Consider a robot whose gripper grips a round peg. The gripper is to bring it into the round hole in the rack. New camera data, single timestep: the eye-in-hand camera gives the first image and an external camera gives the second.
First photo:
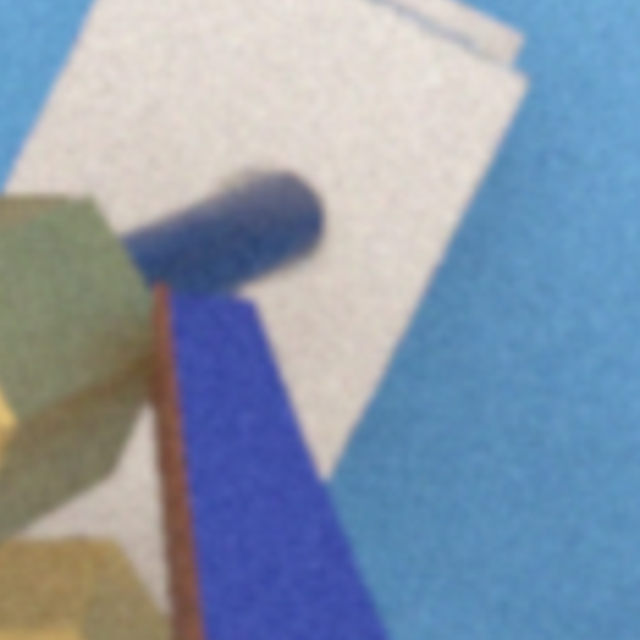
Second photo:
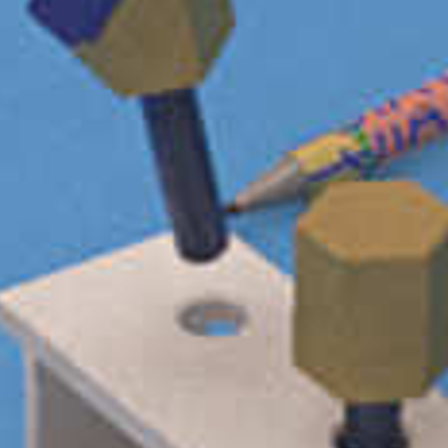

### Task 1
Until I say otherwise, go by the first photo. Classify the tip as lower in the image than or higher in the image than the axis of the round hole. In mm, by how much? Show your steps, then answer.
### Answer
Tip at (282, 216), round hole at (265, 228)
Gap along the axis ≈ 9.4 mm
Pushed straight in, it lands at (289, 194)
Its miss has a component of 34.7 px toward the top of the picture
Scale that way ≈ 11.59 px/mm
Offset = 34.7 / 11.59 = 3.0 mm
So: higher, 3.0 mm
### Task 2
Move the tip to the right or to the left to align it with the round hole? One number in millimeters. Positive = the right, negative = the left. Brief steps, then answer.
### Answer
Tip at (282, 216), round hole at (265, 228)
Gap along the axis ≈ 9.4 mm
Pushed straight in, it lands at (289, 194)
Its miss has a component of 24.1 px to the right
Scale that way ≈ 11.64 px/mm
Offset = 24.1 / 11.64 = 2.1 mm
So: -2.1
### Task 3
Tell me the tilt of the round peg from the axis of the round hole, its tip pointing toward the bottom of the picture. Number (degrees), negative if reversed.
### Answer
-1
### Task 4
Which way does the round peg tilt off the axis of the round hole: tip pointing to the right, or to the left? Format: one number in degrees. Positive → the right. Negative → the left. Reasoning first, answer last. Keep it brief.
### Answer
Tip at (282, 216)
30 mm back along its center line: (112, 295)
If it were straight, that would be at (255, 301)
The difference has a component of 145.9 px to the left
At about 14.02 px/mm, that's 145.9 / 14.02 = 10.4 mm
Its tail end leans asin(10.4 / 30) = 20° that way, so its tip points to the right
So: 20
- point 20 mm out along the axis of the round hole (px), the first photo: (247, 280)
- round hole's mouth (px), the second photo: (213, 314)
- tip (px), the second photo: (202, 242)
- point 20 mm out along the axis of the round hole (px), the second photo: (215, 188)
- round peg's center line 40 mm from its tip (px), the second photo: (156, 46)
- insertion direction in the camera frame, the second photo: [-0.06, 0.91, 0.41]
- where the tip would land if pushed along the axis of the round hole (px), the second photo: (202, 301)
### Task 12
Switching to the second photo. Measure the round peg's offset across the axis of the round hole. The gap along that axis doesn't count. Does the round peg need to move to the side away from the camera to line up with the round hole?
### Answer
No
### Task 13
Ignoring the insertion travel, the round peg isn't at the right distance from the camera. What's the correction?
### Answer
Bring it closer to the camera.
